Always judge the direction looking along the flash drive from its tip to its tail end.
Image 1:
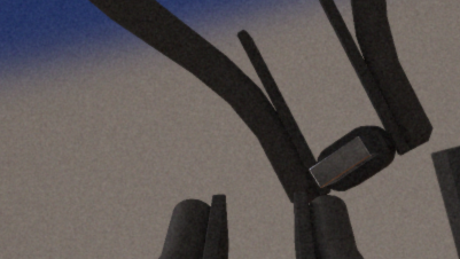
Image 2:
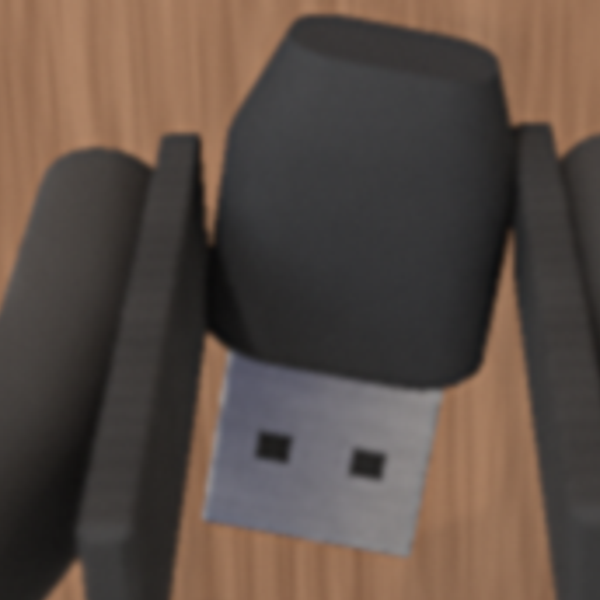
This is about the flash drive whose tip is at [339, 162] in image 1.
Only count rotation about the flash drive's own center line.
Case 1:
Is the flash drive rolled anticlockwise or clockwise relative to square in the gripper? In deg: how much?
5° anticlockwise
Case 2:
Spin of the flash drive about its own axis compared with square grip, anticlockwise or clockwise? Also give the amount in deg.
5° anticlockwise
